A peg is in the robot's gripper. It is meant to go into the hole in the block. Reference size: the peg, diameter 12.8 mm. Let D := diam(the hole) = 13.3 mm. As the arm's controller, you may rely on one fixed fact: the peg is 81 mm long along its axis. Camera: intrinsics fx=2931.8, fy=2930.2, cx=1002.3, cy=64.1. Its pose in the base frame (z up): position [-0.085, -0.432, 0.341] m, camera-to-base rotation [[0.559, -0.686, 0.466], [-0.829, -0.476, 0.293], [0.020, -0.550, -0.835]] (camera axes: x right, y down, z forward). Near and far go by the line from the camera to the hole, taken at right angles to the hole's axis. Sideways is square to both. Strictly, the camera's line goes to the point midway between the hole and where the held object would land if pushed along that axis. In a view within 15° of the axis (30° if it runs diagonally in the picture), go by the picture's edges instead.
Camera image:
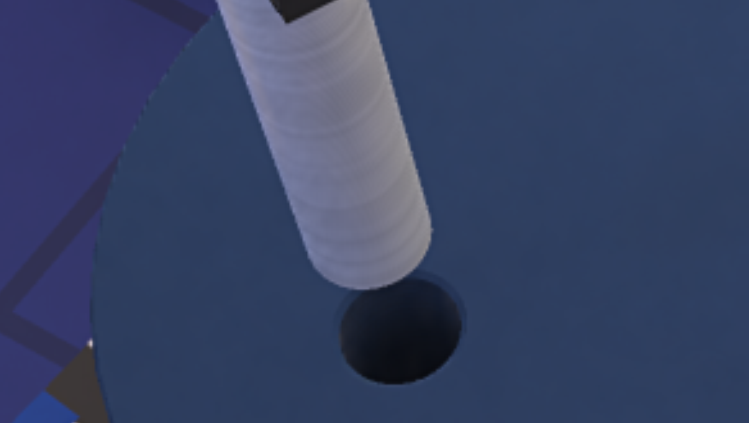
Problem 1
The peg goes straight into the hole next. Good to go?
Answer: Yes. It's lined up and straight, so slide it straight in.
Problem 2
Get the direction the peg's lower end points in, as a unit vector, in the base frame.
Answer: [0.00, 0.00, -1.00]
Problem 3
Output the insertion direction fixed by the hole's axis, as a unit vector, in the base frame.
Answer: [0.00, 0.00, -1.00]
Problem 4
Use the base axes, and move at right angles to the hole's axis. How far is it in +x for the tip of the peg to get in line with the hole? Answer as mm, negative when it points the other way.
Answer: 0.0
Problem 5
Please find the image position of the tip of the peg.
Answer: [369, 235]
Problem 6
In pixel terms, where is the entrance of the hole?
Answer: [399, 327]
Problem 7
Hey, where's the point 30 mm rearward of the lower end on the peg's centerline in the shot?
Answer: [318, 77]
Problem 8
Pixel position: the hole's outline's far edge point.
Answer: [383, 277]
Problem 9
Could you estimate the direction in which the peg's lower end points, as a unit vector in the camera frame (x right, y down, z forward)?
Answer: [-0.02, 0.55, 0.84]
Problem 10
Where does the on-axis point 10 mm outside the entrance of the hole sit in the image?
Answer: [385, 282]
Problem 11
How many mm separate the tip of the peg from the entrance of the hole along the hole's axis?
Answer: 20.1 mm
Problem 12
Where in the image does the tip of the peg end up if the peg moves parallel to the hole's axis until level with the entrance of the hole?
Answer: [398, 327]
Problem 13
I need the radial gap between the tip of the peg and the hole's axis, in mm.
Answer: 0.1 mm
